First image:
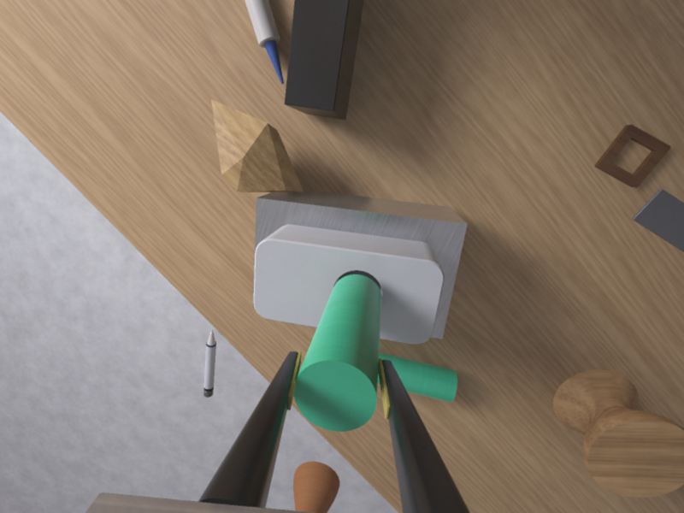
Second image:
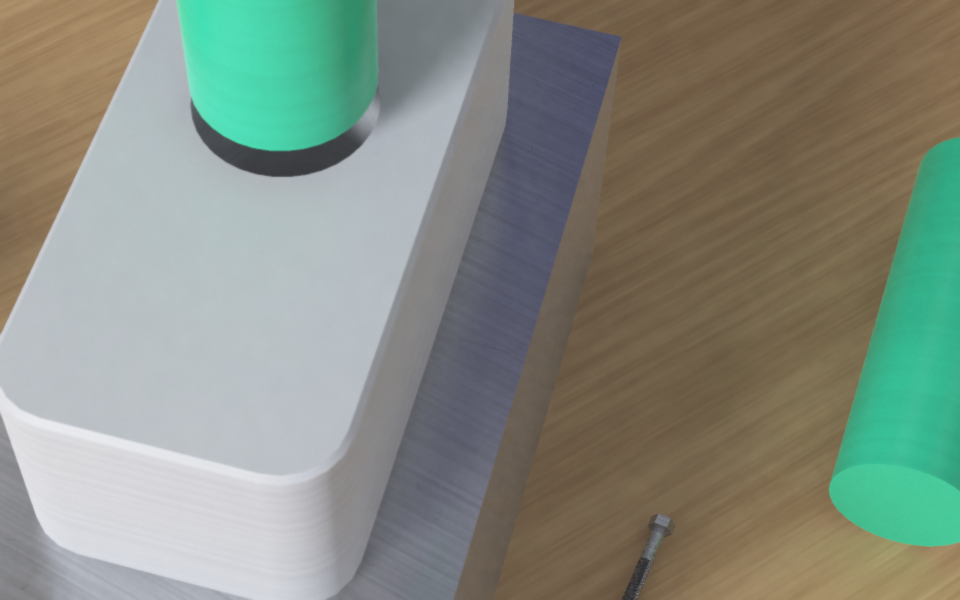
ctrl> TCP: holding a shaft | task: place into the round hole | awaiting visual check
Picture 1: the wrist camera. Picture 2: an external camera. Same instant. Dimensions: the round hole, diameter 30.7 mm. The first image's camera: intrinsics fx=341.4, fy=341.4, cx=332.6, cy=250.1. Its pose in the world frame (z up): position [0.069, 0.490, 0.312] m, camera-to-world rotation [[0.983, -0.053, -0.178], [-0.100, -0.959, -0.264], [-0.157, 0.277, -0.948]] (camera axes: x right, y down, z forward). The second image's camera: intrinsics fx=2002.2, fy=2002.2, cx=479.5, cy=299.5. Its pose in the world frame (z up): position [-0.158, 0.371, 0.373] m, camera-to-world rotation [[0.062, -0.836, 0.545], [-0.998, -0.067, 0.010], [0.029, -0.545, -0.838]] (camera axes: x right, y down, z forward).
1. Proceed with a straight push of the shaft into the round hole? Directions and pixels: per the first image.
Yes. It's lined up and straight, so slide it straight in.
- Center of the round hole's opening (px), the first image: [357, 293]
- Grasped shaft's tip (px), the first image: [356, 298]
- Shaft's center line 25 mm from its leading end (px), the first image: [352, 317]
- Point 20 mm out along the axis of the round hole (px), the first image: [354, 307]
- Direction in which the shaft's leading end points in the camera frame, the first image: [0.16, -0.28, 0.95]
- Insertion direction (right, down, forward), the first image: [0.16, -0.28, 0.95]
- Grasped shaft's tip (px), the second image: [283, 75]
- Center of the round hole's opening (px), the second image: [285, 101]
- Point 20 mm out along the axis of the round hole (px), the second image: [278, 19]
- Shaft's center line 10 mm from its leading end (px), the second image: [280, 34]
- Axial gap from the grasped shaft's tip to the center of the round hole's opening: 6.5 mm
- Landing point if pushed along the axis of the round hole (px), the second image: [285, 101]
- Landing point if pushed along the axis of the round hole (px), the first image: [357, 293]
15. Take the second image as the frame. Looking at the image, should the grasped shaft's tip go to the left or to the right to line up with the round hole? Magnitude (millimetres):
0.0 mm
